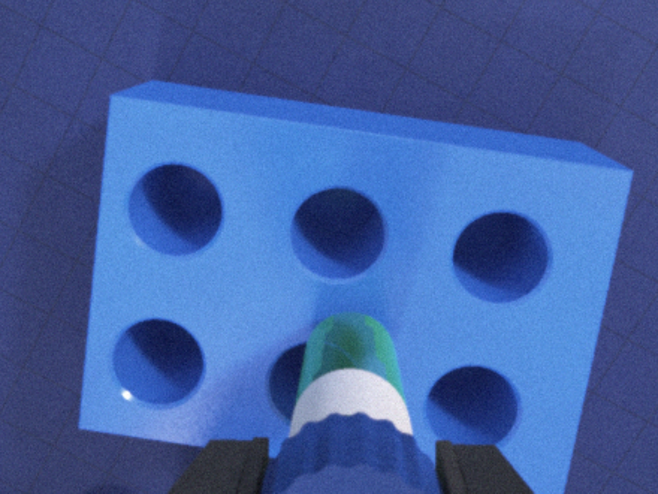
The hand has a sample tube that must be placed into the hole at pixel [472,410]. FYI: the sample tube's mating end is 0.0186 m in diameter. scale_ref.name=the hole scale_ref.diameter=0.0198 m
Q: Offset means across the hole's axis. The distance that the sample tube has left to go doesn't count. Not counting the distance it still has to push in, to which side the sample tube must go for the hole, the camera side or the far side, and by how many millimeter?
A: To the far side, 19.7 mm.
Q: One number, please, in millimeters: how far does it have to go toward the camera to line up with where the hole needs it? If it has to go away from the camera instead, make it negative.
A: -19.7 mm
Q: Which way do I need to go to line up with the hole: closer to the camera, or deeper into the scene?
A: Deeper into the scene.
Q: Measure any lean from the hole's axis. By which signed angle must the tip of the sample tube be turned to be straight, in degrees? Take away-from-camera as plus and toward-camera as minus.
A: -9°
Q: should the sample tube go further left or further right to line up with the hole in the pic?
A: further right
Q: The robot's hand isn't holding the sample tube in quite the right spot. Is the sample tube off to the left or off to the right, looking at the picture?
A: It's off to the left.
